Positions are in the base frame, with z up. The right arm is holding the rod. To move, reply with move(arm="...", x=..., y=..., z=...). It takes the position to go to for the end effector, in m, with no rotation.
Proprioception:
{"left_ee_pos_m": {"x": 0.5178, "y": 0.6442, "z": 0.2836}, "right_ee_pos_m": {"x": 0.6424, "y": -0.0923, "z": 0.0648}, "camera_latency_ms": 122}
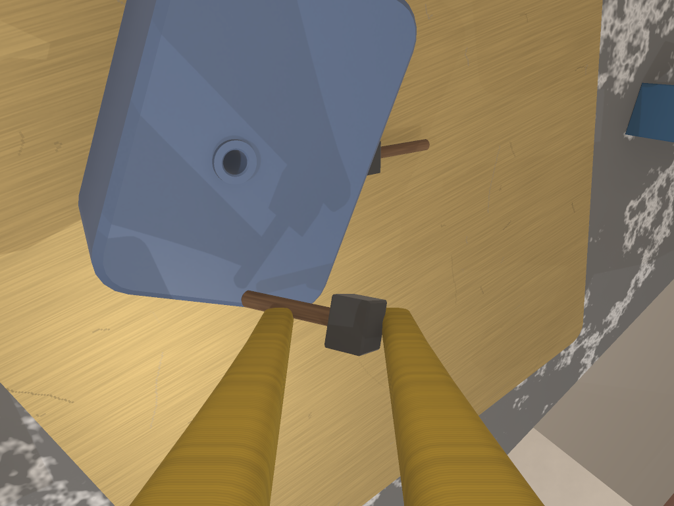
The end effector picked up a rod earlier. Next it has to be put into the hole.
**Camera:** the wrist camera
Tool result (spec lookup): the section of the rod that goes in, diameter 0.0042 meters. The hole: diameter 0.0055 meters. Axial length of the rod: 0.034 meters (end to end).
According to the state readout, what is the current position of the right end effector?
{"x": 0.6424, "y": -0.0923, "z": 0.0648}
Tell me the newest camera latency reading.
122 ms
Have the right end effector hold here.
move(arm="right", x=0.6424, y=-0.0923, z=0.0648)
